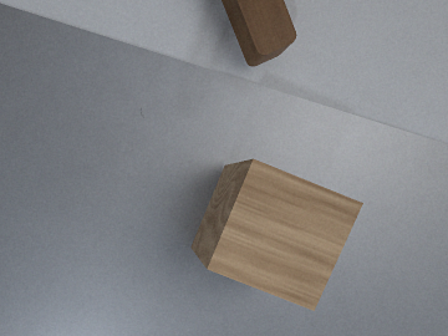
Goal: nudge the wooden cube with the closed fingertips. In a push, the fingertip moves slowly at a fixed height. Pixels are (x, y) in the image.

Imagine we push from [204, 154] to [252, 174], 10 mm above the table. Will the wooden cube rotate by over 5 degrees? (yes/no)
yes
